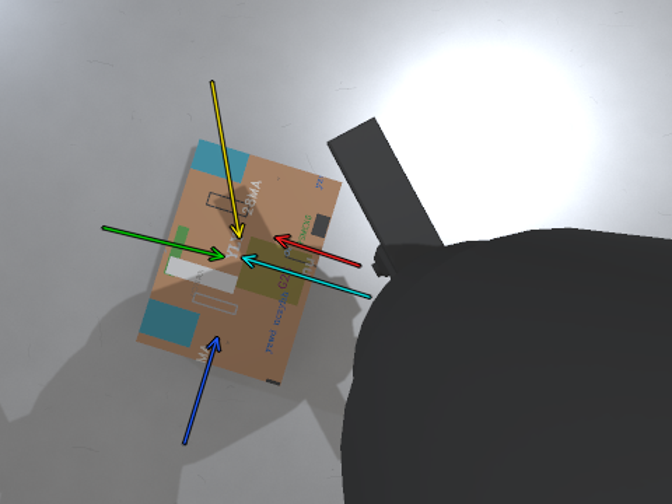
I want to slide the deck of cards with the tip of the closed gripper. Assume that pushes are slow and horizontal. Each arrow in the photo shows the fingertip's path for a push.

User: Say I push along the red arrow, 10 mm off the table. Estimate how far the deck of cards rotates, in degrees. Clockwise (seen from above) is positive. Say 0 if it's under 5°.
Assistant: -27
